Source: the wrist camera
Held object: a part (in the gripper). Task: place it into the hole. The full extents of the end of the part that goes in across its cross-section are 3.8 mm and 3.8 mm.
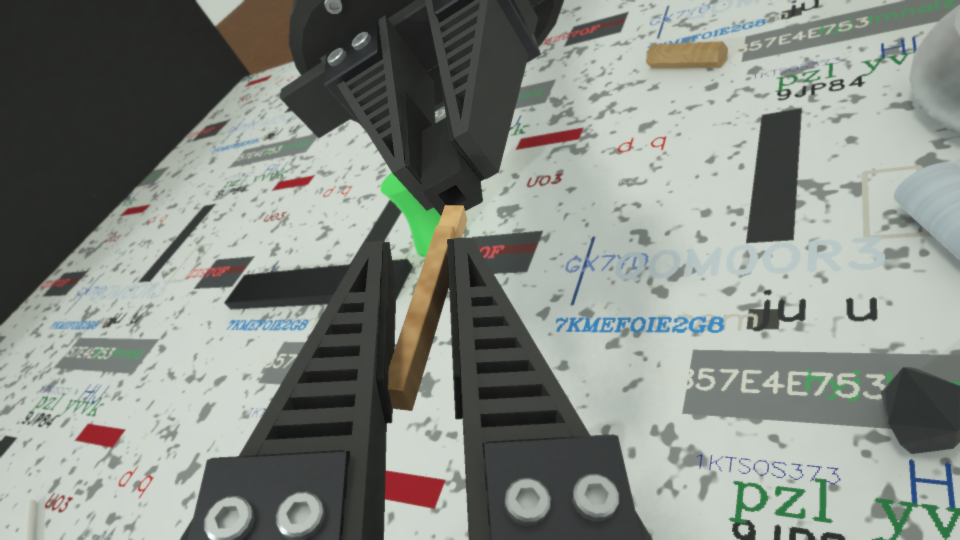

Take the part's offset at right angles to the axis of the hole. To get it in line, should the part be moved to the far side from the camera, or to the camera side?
To the far side from the camera, 1 mm.
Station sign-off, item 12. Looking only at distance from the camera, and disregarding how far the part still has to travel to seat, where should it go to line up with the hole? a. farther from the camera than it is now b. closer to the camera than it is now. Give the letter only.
a
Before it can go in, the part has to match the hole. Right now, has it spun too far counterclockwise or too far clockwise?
clockwise
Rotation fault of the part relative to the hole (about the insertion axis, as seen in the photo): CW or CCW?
CW
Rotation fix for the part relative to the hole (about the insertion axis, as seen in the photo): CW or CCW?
CCW
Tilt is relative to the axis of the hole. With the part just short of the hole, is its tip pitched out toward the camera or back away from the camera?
Out toward the camera
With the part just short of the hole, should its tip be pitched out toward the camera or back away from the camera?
Back away from the camera
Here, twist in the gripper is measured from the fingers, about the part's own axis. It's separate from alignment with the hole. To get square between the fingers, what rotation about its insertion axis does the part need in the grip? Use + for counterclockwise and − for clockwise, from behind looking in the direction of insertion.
-10.3°
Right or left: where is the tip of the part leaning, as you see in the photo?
right
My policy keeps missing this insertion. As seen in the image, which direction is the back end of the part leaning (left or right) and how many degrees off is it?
Left, 15.6 degrees
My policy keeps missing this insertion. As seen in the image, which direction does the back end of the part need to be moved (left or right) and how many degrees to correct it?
Right, 15.6 degrees
